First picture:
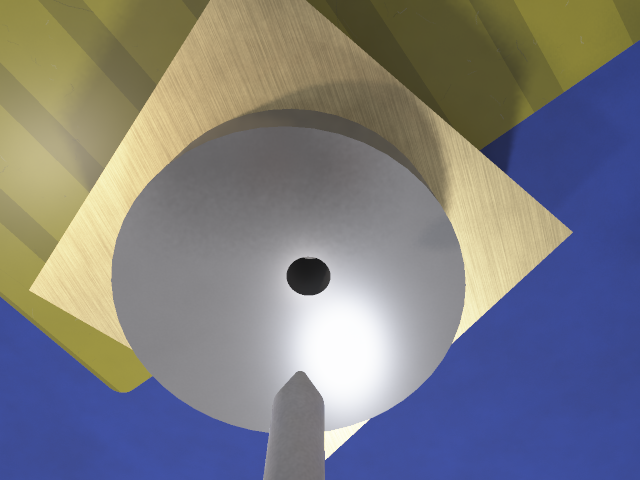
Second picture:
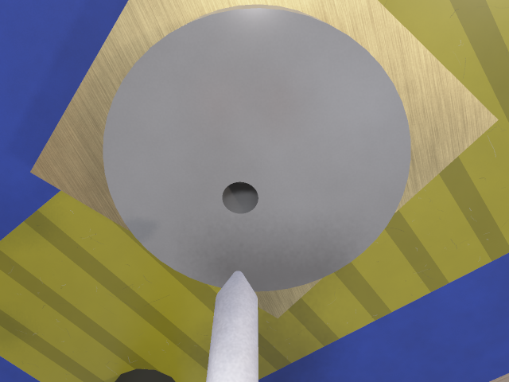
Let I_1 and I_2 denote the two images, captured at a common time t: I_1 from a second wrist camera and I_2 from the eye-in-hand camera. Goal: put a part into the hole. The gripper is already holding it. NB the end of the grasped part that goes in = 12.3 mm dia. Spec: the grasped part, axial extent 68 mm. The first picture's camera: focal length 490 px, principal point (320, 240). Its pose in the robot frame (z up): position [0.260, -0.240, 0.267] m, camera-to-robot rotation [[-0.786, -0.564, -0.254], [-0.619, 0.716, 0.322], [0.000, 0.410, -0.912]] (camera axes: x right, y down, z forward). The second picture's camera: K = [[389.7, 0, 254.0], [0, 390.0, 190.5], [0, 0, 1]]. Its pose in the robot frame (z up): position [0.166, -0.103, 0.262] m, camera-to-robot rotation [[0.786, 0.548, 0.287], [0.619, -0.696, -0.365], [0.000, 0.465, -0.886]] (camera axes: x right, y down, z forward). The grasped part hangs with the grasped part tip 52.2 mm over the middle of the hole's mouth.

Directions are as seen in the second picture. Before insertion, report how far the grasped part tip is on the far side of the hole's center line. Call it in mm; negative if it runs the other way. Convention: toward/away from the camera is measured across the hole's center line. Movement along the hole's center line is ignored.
-1.1
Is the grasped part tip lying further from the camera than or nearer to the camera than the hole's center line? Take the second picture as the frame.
nearer
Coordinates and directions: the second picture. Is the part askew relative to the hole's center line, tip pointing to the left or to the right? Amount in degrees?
0°
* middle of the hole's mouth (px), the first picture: (308, 276)
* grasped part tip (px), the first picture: (300, 375)
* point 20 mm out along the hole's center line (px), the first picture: (307, 306)
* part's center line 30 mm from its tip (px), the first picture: (294, 468)
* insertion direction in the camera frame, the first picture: [0.00, -0.41, 0.91]
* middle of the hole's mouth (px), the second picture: (240, 198)
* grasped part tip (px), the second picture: (238, 274)
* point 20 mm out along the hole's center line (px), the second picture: (238, 222)
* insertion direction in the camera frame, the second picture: [0.00, -0.46, 0.89]
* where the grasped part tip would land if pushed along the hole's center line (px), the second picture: (242, 196)
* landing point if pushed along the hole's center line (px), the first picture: (305, 279)
